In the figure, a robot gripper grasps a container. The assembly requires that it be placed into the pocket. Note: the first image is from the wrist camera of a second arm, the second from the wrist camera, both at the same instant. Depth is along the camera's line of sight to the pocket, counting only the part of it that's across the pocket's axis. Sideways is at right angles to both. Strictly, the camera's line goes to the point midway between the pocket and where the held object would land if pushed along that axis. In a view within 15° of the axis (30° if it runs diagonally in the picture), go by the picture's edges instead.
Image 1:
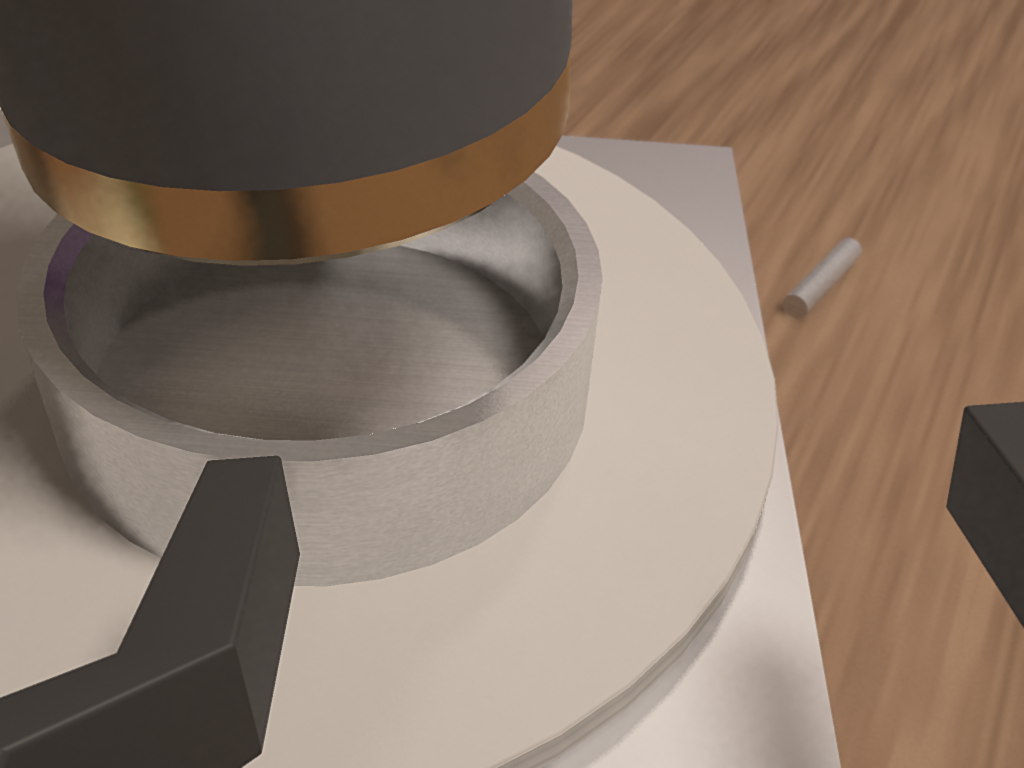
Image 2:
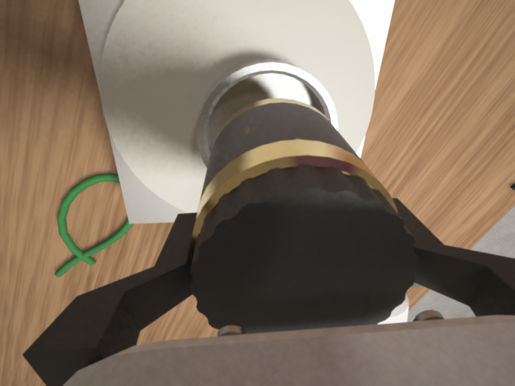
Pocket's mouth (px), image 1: (319, 257)
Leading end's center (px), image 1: (303, 119)
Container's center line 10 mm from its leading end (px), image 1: (290, 39)
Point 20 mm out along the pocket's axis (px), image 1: (307, 123)
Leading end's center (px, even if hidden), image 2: (275, 163)
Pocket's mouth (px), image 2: (268, 138)
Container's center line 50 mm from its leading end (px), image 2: (289, 224)
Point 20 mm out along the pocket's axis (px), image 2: (274, 153)
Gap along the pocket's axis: 23 mm
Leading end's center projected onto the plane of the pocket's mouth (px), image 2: (269, 145)
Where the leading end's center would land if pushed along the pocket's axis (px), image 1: (317, 275)

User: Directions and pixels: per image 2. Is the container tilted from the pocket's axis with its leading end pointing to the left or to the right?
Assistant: Right

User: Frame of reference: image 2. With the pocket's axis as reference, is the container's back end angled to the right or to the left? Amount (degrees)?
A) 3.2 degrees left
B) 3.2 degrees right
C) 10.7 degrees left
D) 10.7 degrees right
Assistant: A

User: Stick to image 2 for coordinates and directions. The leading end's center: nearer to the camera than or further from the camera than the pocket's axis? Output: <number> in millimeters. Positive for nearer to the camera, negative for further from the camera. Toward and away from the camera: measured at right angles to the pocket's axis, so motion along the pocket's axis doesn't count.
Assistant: -4

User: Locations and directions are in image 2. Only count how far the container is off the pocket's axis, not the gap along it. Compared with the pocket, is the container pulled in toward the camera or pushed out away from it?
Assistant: Pushed out
